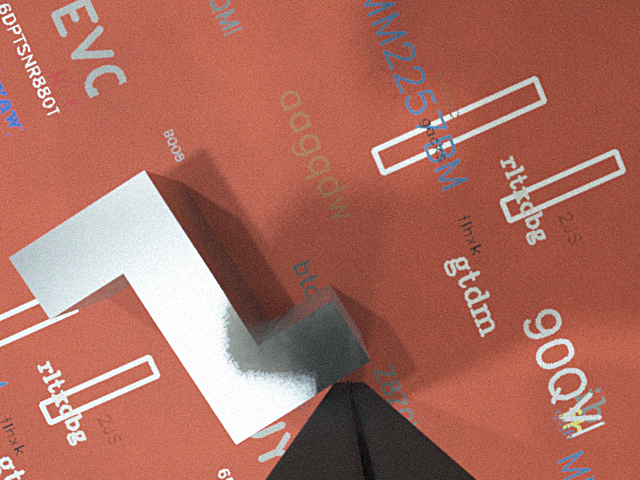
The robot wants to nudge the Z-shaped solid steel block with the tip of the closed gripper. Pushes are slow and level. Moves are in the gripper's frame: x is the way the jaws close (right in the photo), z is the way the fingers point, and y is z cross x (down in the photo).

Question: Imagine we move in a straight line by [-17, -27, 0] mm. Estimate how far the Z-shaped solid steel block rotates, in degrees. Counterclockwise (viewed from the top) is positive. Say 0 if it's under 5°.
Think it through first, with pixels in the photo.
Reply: The push goes from [349, 405] to [297, 320].
In the photo, it goes mostly up.
The center of mass is at [206, 299]. Projected to the push's height, it's at [214, 294].
The push's line passes right of the center of mass.
Pushing up, right of the center of mass, turns it counterclockwise.
Answer: 14

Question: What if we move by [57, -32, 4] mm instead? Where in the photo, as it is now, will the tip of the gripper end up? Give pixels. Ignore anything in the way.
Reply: [522, 305]
